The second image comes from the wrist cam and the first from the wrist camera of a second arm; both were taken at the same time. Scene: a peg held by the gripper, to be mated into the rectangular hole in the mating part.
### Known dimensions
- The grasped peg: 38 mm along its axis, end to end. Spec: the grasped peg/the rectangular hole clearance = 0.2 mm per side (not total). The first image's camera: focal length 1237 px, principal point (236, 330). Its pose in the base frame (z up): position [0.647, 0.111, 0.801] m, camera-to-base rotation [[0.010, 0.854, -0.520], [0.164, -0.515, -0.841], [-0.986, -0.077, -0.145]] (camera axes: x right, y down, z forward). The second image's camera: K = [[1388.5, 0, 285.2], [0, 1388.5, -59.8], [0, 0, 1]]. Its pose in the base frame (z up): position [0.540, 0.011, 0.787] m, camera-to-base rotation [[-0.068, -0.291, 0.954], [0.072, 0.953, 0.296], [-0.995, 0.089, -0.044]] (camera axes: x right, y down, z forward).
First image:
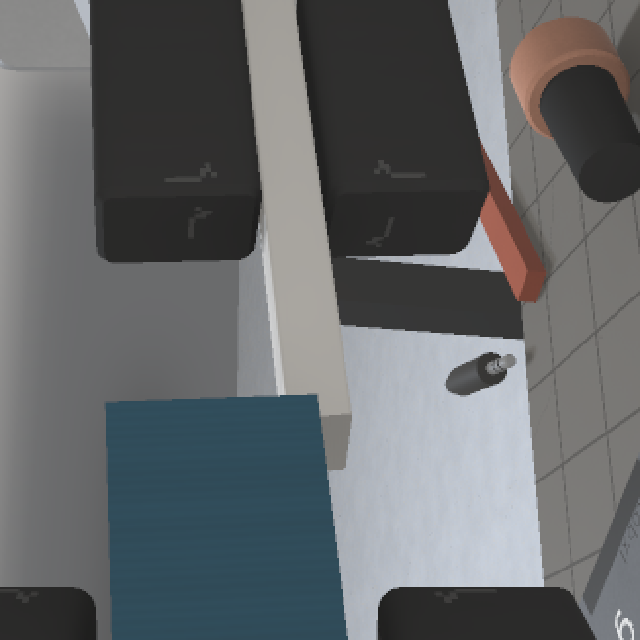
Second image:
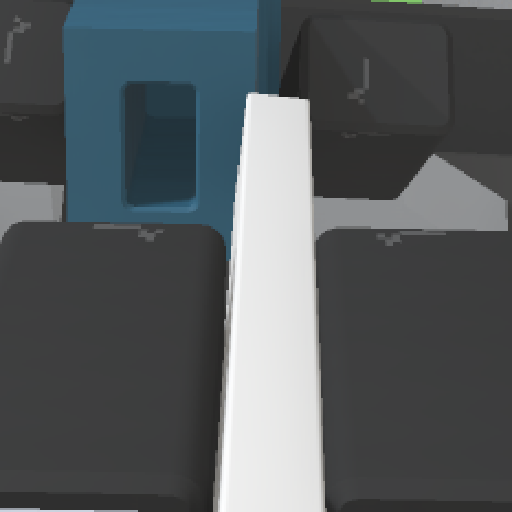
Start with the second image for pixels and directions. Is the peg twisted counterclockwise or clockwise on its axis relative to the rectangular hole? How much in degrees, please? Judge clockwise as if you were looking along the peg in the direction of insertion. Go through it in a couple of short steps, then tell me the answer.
Across its leading end, its midline runs from (240, 151) to (302, 157)
Matched to the rectangular hole, that would run from (240, 153) to (302, 155)
So it's rolled about 5° clockwise
So: Clockwise, 5 deg
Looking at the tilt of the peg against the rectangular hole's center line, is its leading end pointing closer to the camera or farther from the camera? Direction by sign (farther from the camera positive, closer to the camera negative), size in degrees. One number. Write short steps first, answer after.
Leading end at (271, 154)
20 mm back along its center line: (267, 350)
If it were straight, that would be at (267, 350)
The difference has a component of 0.0 px closer to the camera
At about 19.16 px/mm, that's 0.0 / 19.16 = 0.0 mm
Its rear end leans asin(0.0 / 20) = 0° that way
So: 0
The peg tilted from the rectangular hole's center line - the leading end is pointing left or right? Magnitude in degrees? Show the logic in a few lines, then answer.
Leading end at (271, 154)
20 mm back along its center line: (267, 350)
If it were straight, that would be at (267, 350)
The difference has a component of 0.1 px right
At about 22.03 px/mm, that's 0.1 / 22.03 = 0.0 mm
Its rear end leans asin(0.0 / 20) = 0° that way
So: 0 deg
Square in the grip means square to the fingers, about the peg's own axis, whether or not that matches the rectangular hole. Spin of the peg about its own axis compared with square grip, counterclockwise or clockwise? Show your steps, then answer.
Across its leading end, its midline runs from (240, 151) to (302, 157)
Square in the fingers, that would run from (240, 153) to (302, 155)
So it's rolled about 5° clockwise
So: Clockwise
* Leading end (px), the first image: (317, 445)
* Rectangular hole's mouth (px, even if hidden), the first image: (205, 459)
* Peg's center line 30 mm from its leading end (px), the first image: (270, 62)
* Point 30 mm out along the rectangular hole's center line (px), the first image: (177, 70)
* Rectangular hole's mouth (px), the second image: (159, 148)
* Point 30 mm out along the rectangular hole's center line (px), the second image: (92, 486)
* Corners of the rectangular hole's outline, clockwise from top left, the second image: (124, 84), (195, 86), (194, 209), (125, 207)
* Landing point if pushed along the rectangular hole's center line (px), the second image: (271, 149)
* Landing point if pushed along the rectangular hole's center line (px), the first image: (318, 454)
